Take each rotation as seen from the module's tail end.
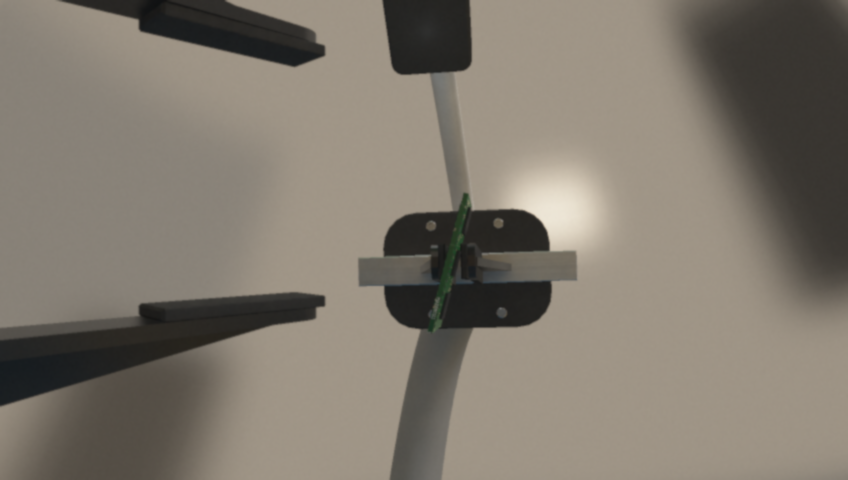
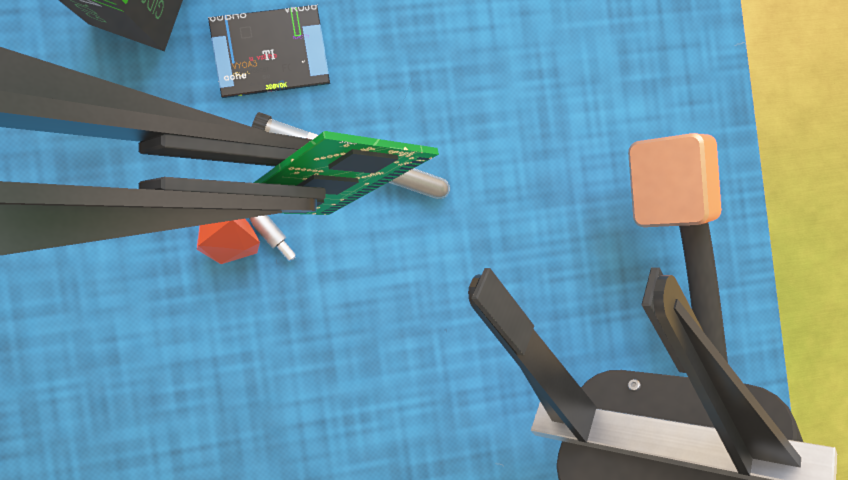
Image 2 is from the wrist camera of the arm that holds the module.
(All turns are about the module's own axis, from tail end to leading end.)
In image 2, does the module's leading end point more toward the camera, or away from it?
away
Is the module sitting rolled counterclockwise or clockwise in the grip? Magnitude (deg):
16° counterclockwise
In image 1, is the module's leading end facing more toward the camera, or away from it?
toward
